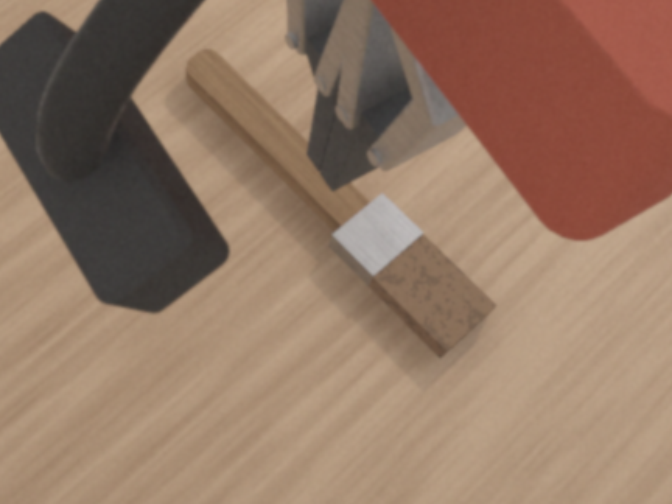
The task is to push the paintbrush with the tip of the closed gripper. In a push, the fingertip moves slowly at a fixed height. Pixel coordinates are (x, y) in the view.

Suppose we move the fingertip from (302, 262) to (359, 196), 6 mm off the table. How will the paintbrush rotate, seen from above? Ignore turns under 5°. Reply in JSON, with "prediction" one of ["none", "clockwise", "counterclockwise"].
{"prediction": "counterclockwise"}
